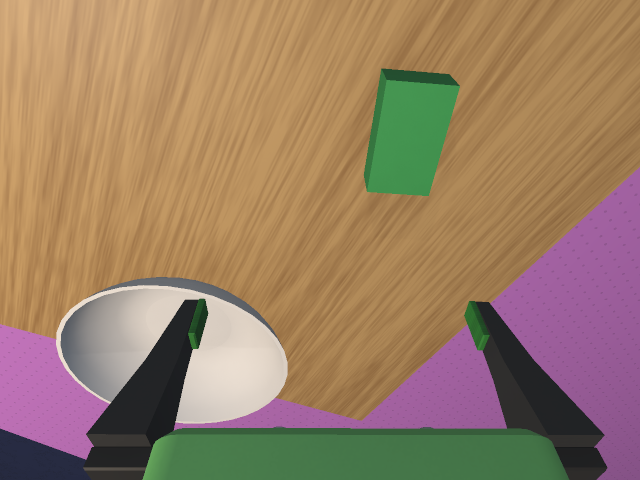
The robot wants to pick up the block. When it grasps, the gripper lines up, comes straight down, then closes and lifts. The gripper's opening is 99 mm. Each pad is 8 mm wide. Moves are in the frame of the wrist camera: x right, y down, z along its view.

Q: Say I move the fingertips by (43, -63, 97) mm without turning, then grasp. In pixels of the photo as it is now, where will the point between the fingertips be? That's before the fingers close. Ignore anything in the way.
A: (399, 179)

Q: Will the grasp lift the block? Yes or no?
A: Yes
